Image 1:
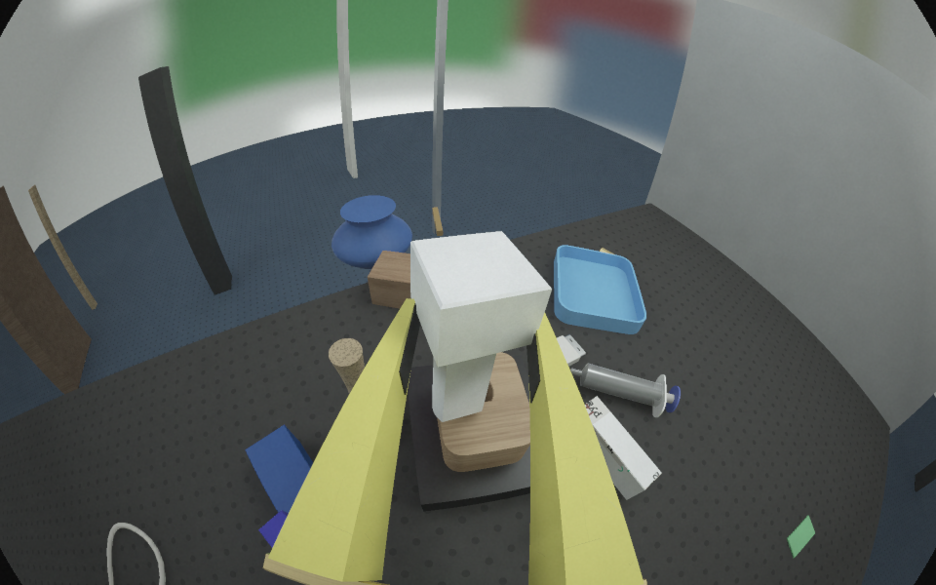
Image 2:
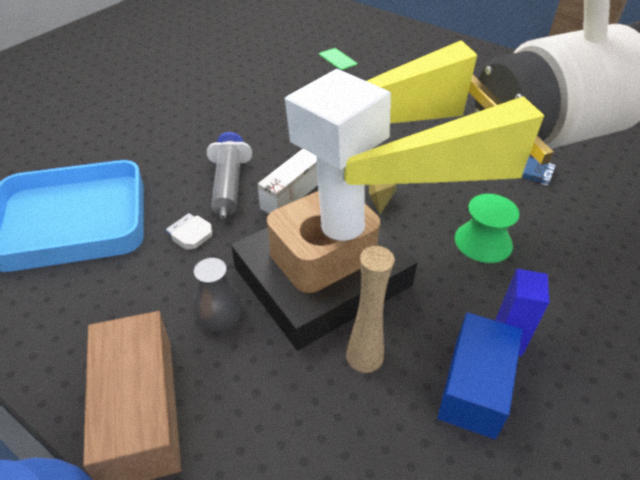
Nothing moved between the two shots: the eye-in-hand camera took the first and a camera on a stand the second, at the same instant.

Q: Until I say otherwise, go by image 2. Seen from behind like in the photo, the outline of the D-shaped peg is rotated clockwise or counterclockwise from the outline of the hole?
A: counterclockwise

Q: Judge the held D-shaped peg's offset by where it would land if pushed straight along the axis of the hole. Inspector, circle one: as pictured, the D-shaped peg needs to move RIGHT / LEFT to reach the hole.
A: Left

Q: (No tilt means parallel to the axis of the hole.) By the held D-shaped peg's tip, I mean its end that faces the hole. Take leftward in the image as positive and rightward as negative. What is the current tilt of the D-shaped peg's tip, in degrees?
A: -4°
